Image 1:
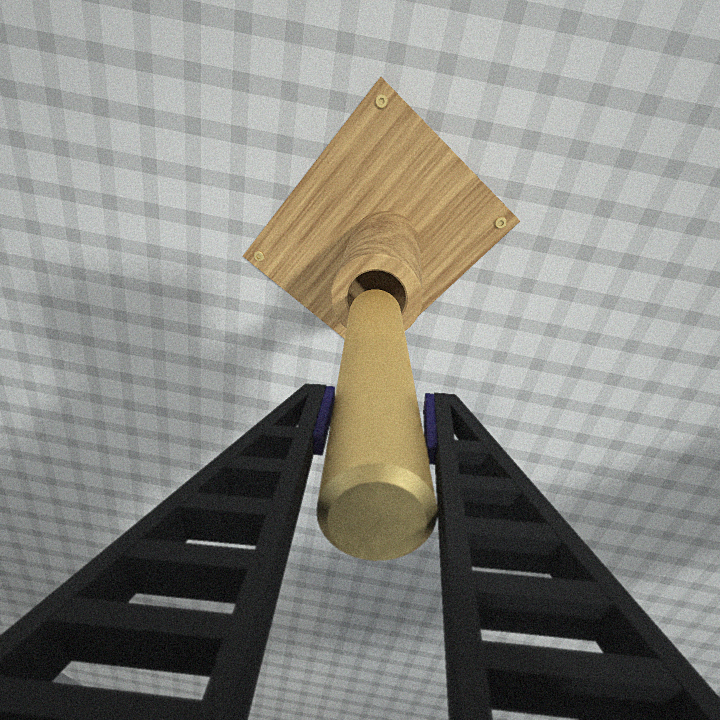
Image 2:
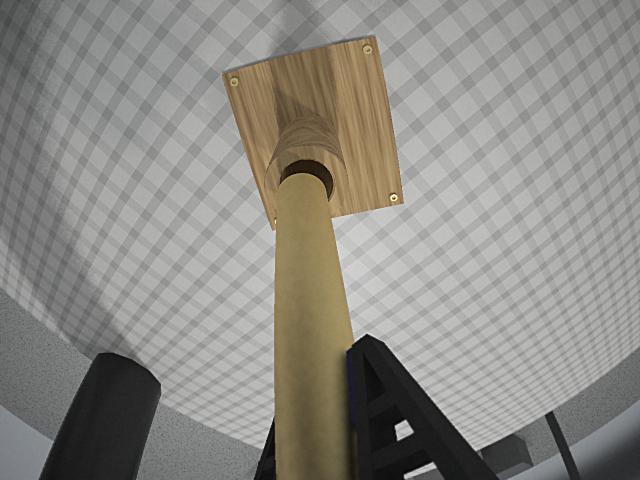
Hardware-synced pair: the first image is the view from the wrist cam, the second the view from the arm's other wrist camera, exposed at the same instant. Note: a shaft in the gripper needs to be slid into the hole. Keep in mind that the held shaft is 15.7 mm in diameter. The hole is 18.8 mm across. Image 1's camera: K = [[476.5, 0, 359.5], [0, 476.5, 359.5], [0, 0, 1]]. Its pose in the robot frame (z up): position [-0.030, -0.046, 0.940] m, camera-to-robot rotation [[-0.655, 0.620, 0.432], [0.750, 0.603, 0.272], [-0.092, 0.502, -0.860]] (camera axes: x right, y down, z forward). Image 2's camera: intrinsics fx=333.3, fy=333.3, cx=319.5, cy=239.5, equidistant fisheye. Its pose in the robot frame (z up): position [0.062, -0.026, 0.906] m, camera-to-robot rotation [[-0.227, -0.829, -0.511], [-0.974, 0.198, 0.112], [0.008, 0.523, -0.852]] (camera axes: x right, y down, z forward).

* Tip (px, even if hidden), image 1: (375, 313)
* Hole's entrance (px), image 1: (376, 299)
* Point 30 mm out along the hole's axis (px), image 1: (369, 343)
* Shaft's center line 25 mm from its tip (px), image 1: (375, 340)
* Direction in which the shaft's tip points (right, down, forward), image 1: [0.03, -0.38, 0.93]
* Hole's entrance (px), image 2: (306, 185)
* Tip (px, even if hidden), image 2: (301, 192)
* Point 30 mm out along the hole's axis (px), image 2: (302, 228)
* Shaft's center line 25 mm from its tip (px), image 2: (305, 241)
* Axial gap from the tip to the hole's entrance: 7.5 mm
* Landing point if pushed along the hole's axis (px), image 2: (302, 183)
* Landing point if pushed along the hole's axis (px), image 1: (376, 303)
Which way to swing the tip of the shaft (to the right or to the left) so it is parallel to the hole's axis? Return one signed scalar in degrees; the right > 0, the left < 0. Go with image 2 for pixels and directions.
5
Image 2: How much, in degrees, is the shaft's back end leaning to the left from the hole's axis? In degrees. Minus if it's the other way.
-5
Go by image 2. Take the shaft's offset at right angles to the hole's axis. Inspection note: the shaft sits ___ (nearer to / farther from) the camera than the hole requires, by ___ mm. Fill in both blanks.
Nearer to, 0.6 mm
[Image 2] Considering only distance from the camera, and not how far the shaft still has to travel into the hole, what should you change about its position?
Move it farther from the camera
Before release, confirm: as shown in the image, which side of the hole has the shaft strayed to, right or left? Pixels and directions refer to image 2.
Left
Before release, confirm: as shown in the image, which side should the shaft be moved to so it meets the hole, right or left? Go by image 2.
Right
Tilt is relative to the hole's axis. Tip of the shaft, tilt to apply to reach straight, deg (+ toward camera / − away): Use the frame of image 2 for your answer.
-7°
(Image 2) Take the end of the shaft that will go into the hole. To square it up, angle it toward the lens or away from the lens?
Away from the lens
